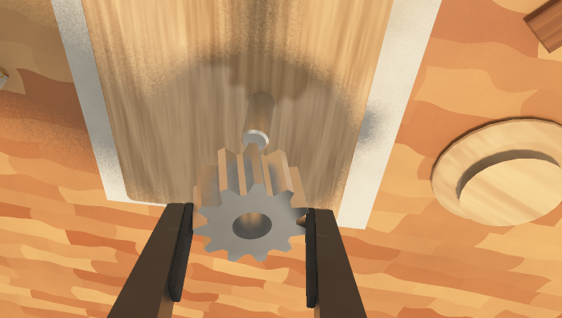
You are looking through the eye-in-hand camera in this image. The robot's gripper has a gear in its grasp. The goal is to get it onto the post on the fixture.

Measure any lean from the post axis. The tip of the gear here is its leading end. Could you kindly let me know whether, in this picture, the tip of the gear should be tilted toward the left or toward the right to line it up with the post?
The tip should be tilted toward the right.

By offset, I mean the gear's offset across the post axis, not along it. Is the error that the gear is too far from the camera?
Yes

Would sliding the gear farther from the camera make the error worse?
Yes

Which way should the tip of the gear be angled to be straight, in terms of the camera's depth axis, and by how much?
Toward the camera, 5°

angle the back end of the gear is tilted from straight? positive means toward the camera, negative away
+5°

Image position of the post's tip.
(254, 142)

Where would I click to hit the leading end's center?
(247, 184)

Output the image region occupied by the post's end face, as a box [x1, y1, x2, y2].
[243, 133, 266, 150]

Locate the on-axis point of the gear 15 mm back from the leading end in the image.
(251, 218)

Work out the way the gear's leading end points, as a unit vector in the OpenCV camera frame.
[-0.11, -0.66, 0.74]

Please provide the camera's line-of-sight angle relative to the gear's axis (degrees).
43 degrees

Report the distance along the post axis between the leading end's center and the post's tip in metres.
0.0200 m

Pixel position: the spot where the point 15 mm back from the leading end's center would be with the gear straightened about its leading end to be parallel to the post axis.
(240, 220)

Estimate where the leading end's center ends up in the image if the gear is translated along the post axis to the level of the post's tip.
(254, 144)

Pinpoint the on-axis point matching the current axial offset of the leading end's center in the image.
(247, 182)
